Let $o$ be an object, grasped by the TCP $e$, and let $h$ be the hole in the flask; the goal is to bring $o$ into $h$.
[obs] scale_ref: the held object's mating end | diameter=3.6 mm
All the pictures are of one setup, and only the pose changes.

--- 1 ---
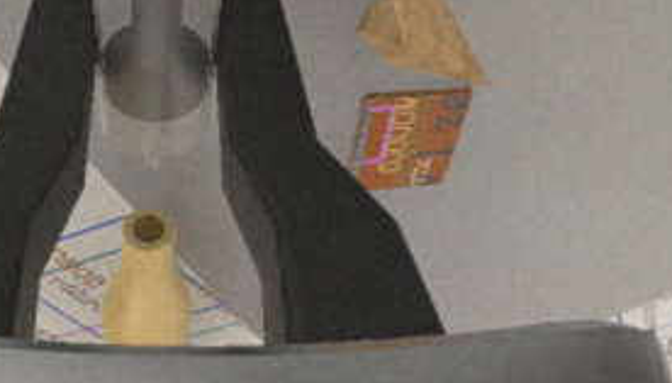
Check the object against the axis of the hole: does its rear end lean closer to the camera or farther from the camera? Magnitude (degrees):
0°
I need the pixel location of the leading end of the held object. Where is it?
[154, 160]
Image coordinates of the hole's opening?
[148, 228]

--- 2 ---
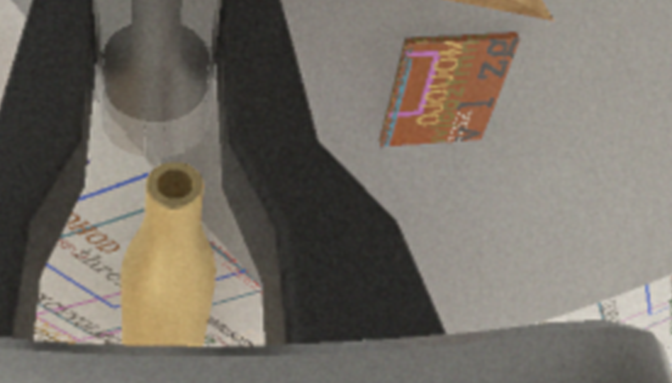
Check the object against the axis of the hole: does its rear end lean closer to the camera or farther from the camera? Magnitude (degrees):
farther, 2°
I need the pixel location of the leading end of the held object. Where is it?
[154, 160]
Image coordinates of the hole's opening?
[174, 184]

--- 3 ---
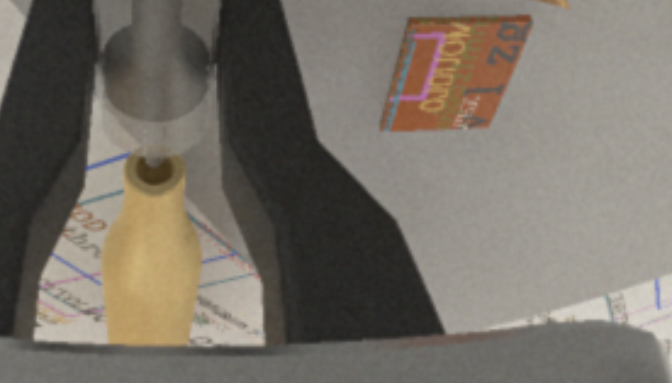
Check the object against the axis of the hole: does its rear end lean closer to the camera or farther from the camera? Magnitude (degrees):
farther, 5°
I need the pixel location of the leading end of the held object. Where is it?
[154, 160]
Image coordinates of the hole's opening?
[154, 168]

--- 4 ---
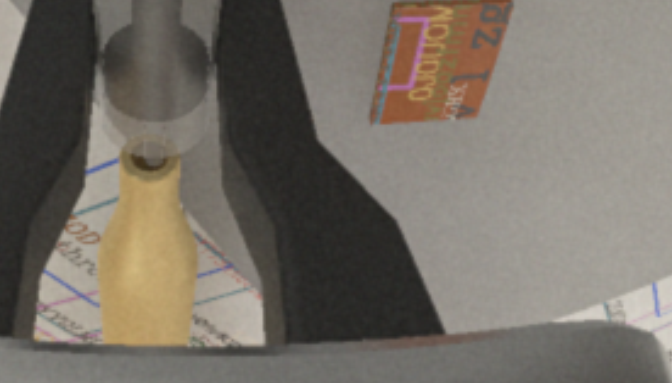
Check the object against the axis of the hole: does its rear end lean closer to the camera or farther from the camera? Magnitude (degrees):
0°
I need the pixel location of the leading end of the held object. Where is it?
[153, 160]
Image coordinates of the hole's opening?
[149, 156]

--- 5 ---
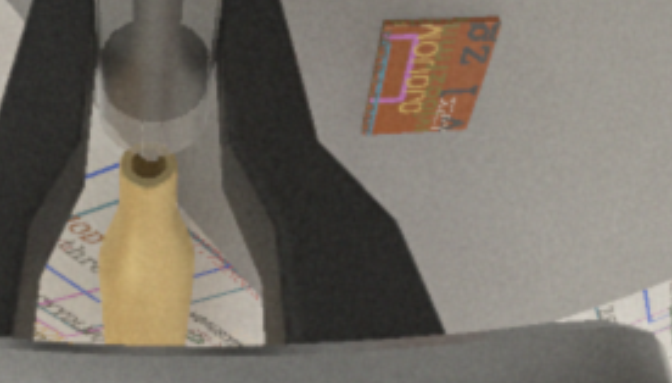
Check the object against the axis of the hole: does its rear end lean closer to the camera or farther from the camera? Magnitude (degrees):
closer, 2°
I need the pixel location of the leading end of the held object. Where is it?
[150, 154]
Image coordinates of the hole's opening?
[148, 163]

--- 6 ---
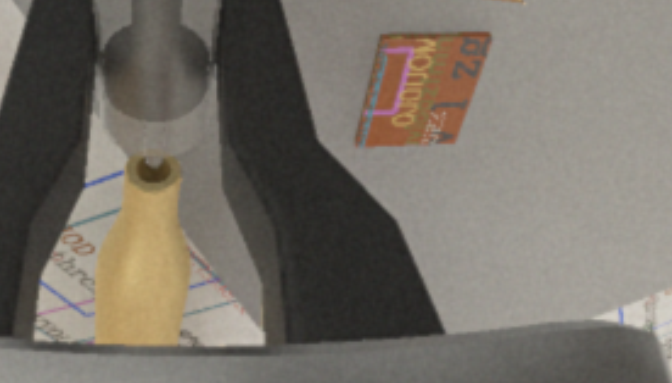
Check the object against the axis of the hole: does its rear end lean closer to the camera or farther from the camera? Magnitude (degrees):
closer, 2°
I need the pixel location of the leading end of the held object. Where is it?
[154, 160]
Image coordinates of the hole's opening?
[153, 169]
